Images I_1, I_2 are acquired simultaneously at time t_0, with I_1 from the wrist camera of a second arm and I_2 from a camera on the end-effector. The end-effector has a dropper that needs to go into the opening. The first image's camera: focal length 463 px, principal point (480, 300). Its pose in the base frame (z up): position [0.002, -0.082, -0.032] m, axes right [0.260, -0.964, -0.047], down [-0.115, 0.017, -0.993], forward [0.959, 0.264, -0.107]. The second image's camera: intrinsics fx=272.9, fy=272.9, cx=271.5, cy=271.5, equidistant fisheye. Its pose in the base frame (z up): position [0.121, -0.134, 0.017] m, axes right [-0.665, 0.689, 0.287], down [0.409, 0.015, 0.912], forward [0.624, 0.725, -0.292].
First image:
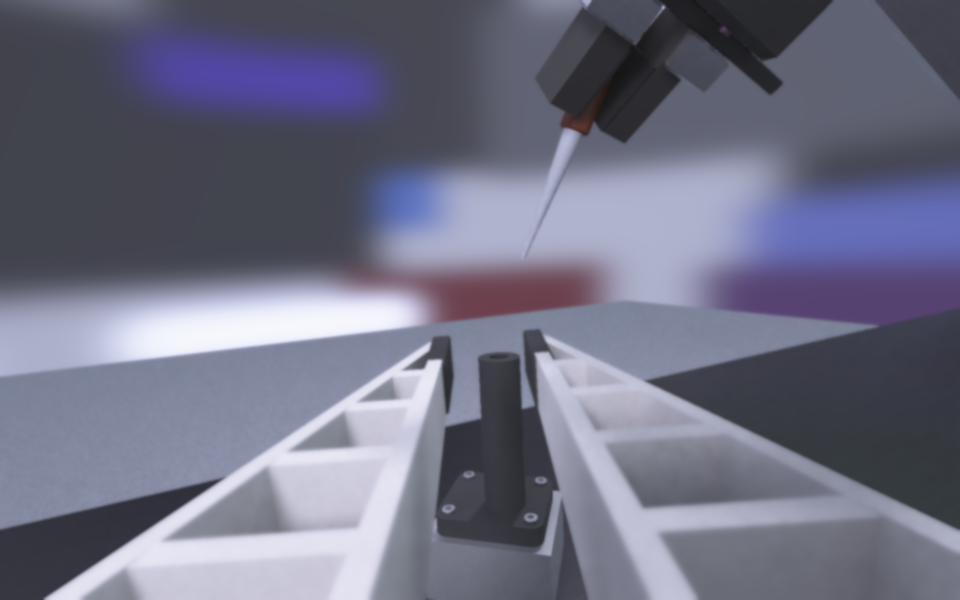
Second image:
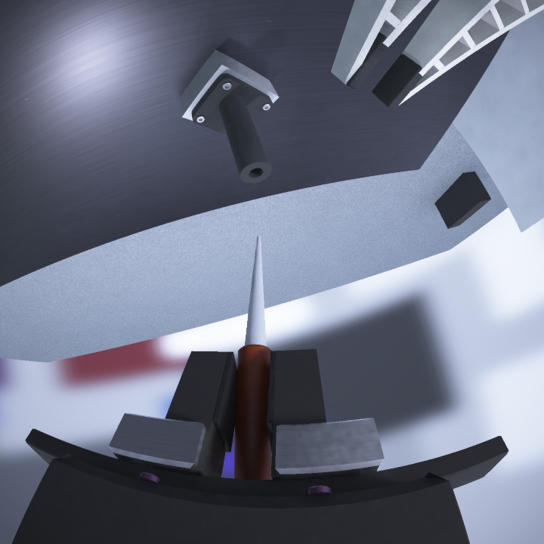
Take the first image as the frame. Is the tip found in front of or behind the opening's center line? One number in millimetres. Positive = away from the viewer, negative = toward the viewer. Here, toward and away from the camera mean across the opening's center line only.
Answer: -0.7
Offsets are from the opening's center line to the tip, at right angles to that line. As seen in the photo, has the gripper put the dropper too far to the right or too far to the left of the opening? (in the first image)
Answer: It has put it too far to the right.
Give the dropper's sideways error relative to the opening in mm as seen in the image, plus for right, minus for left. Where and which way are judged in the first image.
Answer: +11.8 mm
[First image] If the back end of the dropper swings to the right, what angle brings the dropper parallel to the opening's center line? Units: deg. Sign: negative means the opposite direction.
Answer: -23.4
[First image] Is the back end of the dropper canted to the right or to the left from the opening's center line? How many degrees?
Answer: 23.4° right
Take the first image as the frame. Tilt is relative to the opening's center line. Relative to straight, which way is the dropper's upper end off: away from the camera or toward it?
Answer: Its upper end is off toward the camera.
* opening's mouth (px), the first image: (499, 356)
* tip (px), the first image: (522, 258)
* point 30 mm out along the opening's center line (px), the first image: (496, 287)
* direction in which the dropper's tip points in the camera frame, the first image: [-0.35, 0.90, 0.25]
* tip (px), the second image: (258, 236)
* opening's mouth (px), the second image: (256, 173)
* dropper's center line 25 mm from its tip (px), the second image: (257, 281)
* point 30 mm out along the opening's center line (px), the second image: (271, 217)
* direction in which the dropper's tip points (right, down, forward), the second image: [0.00, -0.80, 0.59]
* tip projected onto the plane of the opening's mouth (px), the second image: (237, 169)
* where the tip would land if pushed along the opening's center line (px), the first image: (526, 356)
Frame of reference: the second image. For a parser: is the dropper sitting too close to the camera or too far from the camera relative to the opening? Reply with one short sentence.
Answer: It is too close to the camera.
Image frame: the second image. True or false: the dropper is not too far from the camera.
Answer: True
